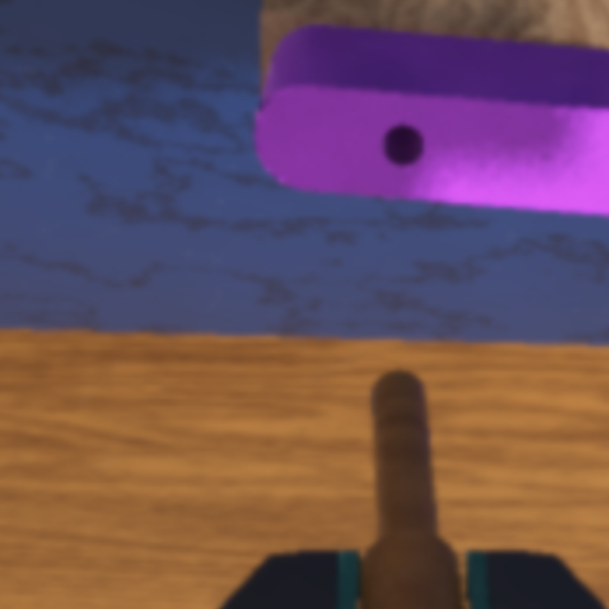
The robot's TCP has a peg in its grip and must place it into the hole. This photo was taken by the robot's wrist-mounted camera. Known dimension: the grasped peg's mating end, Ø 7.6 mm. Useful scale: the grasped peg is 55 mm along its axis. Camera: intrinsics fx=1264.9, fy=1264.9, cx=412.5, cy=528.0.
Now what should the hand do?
Swing the peg's back end 2 degrees to the left, pivoting on its leading end. Move the peg 4 mm toward the viewer. Then slide it straight in.
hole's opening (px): [403, 145]
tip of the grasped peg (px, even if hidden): [398, 390]
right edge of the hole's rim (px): [424, 146]
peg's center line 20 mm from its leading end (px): [403, 476]
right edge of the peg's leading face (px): [419, 390]
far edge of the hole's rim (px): [402, 165]
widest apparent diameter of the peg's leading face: 43 px
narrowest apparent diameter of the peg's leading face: 36 px
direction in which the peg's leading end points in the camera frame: [-0.04, -0.63, 0.78]
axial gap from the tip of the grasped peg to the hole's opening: 76 mm
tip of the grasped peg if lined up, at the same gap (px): [399, 367]
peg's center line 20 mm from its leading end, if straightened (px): [397, 477]
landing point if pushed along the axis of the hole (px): [402, 165]
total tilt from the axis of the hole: 2 degrees
